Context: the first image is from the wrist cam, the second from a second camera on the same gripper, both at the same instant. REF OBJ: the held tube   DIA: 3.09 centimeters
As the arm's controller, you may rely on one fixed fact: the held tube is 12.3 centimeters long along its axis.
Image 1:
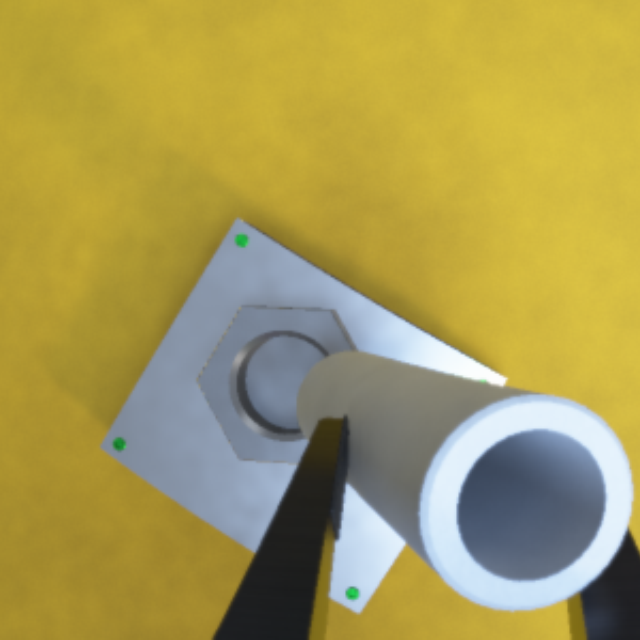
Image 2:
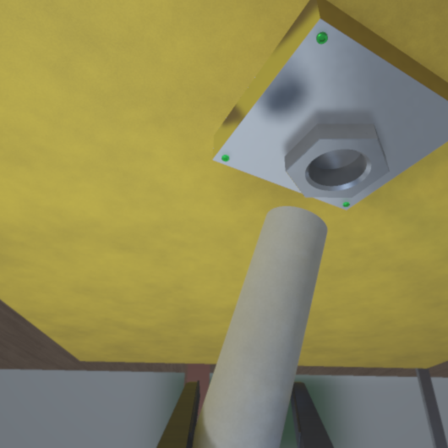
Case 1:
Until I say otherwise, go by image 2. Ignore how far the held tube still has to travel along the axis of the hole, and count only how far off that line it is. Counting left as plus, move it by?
-24 mm
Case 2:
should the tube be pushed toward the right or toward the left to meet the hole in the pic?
toward the right
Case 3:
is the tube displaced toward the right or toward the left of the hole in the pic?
toward the left
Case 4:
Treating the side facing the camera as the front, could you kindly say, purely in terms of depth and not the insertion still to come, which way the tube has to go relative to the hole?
Toward the back
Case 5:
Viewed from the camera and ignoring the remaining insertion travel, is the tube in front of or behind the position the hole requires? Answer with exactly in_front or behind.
in_front
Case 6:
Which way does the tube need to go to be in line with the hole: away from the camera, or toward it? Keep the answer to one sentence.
It needs to go away from the camera.
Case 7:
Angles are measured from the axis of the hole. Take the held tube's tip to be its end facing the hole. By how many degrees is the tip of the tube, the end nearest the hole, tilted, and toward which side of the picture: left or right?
17° to the right
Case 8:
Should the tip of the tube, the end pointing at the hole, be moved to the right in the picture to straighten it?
No
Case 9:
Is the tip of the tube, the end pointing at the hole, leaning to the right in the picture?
Yes
